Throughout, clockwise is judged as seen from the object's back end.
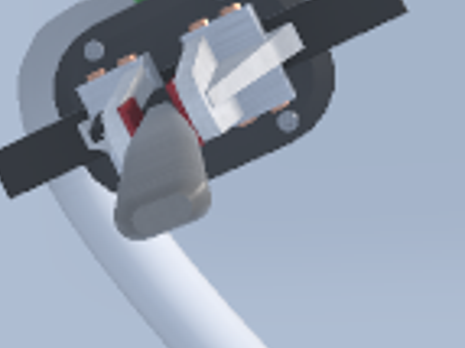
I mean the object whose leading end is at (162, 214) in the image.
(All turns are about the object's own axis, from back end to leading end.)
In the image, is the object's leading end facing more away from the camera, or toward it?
Toward
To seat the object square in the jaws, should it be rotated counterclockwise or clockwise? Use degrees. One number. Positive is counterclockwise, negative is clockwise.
-4
